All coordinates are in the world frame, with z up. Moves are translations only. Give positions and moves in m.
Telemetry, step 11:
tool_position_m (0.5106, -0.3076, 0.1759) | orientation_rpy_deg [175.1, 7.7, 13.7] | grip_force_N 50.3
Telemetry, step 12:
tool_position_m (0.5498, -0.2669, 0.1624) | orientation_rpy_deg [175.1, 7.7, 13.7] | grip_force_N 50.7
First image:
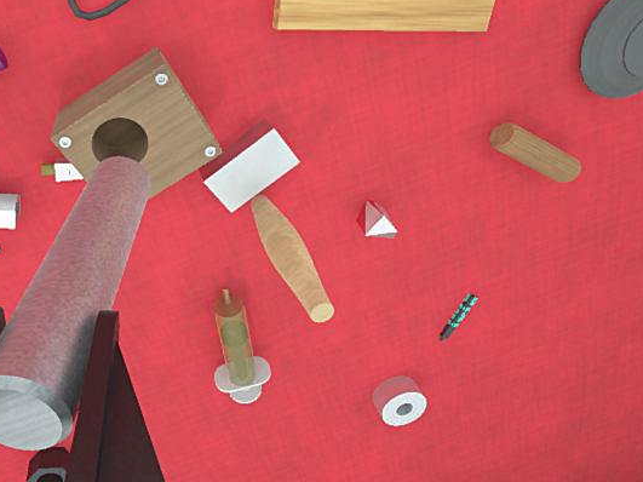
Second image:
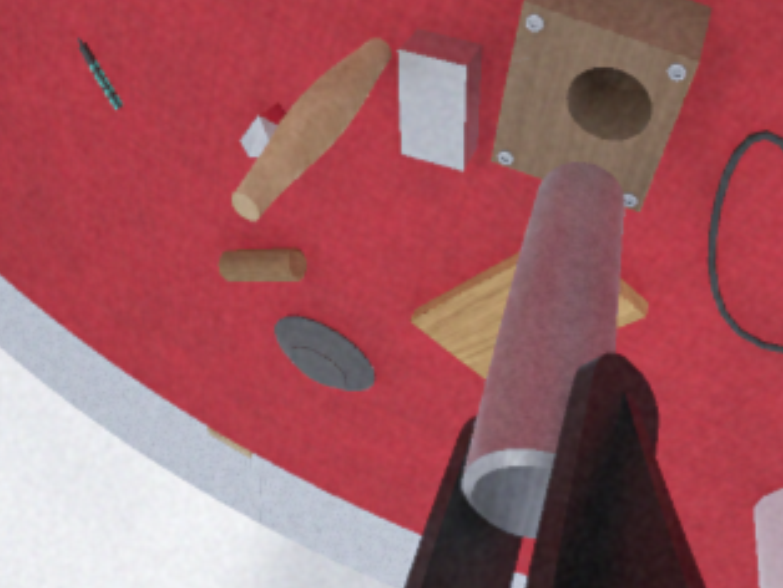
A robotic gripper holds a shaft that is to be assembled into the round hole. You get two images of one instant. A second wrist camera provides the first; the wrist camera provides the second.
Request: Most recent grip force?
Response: 50.7 N

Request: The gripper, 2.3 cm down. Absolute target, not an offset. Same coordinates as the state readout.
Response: (0.5498, -0.2669, 0.1394)

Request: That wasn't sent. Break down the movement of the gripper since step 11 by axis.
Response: (0.0392, 0.0407, -0.0135)
